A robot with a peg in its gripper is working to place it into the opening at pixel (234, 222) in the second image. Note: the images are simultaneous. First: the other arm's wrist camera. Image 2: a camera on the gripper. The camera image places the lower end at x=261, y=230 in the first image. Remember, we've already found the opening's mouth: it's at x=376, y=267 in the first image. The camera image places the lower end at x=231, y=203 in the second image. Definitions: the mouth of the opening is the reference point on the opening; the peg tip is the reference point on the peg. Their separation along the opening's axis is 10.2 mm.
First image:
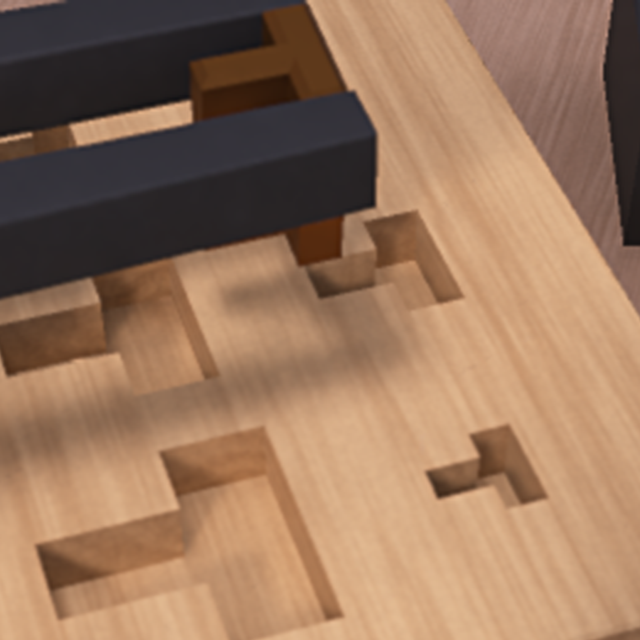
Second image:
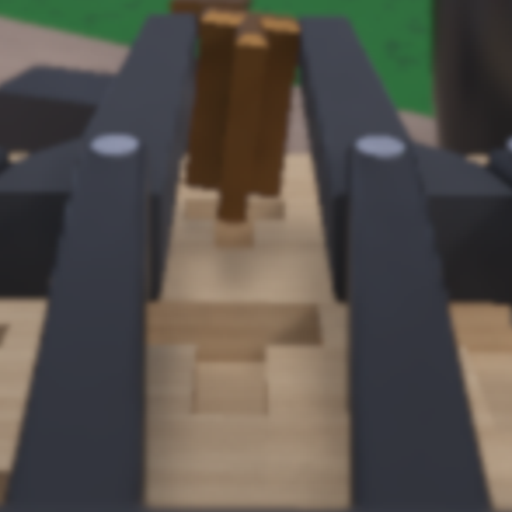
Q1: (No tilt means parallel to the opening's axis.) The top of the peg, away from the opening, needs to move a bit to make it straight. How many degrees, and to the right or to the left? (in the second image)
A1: 6.6° to the left
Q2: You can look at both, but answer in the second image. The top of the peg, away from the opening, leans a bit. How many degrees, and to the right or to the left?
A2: 6.6° to the right
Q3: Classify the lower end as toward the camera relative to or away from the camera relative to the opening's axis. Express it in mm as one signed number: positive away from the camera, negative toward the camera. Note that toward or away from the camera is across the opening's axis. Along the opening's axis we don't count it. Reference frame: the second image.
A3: -15.3
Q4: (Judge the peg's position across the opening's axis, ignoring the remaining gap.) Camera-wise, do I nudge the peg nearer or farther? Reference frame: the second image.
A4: farther
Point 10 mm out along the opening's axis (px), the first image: x=378, y=208
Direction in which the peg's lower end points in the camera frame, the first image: [-0.05, 0.52, 0.85]
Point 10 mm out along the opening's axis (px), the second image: x=234, y=164
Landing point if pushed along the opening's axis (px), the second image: x=231, y=268
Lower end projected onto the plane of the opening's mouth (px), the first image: x=263, y=291
